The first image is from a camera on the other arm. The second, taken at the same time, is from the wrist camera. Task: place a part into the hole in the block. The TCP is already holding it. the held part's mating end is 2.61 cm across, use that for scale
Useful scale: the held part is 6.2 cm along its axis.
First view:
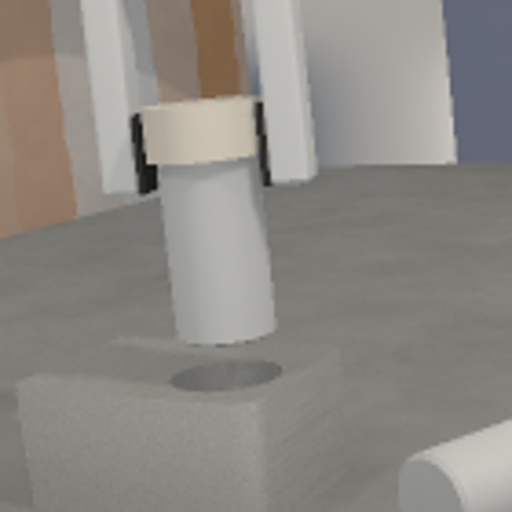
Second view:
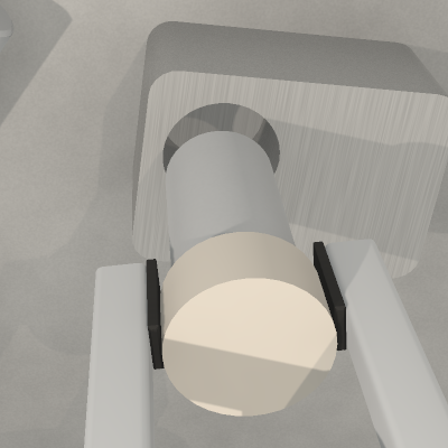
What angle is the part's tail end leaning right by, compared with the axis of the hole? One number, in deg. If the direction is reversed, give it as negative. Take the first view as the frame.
0
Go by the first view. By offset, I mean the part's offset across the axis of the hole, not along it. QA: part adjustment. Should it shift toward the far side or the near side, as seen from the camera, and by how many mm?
Far side, 1.1 mm
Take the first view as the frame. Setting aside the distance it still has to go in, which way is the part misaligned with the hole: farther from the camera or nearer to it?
Nearer
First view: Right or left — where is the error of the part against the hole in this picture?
Right
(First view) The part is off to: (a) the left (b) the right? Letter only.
b
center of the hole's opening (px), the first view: [226, 375]
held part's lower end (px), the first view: [227, 335]
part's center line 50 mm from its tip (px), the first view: [206, 146]
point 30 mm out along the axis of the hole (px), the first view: [214, 265]
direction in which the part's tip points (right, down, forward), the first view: [0.11, 0.97, 0.20]
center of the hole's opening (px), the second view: [221, 156]
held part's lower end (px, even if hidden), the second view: [218, 176]
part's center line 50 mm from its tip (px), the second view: [242, 308]
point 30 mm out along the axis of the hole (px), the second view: [233, 220]
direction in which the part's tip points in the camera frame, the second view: [-0.03, -0.41, 0.91]
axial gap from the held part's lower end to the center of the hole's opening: 0.0111 m
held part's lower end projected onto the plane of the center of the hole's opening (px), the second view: [214, 154]
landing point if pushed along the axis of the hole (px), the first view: [231, 376]
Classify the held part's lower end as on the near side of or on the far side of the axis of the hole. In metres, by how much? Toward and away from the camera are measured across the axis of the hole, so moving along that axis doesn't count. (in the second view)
near side, 0.0008 m
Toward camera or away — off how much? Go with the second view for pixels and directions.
0.8 mm toward the camera.
